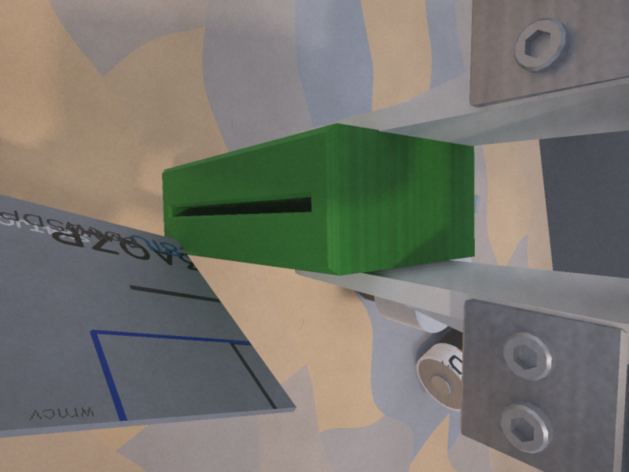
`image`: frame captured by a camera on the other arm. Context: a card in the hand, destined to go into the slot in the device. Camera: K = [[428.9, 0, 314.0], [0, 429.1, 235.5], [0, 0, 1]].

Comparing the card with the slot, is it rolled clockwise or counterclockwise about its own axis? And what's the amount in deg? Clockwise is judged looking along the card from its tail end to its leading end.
28 deg clockwise
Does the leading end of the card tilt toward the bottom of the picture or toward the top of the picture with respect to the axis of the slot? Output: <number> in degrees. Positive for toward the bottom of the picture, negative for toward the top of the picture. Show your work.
Leading end at [223, 307]
30 mm back along its center line: [59, 284]
If it were straight, that would be at [47, 336]
The difference has a component of 52.5 px toward the top of the picture
At about 6.63 px/mm, that's 52.5 / 6.63 = 7.9 mm
Its tail end leans asin(7.9 / 30) = 15° that way, so its leading end points toward the bottom of the picture
Answer: 15
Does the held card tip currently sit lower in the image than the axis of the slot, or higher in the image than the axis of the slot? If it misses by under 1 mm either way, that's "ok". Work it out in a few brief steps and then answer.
Leading end at [223, 307], slot at [221, 209]
Gap along the axis ≈ 0.6 mm
Pushed straight in, it lands at [225, 306]
Its miss has a component of 97.6 px toward the bottom of the picture
Scale that way ≈ 5.03 px/mm
Offset = 97.6 / 5.03 = 19.4 mm
Answer: Lower
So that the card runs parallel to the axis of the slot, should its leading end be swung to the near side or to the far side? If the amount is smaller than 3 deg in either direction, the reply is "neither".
Near side
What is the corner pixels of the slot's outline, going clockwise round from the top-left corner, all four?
[169, 207], [308, 196], [308, 212], [169, 216]
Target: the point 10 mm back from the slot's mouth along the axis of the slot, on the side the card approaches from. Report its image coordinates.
[172, 209]
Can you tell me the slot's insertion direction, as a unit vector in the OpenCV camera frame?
[0.77, -0.05, 0.63]
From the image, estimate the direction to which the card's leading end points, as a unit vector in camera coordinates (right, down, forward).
[0.66, 0.23, 0.72]
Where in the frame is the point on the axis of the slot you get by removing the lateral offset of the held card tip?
[219, 209]
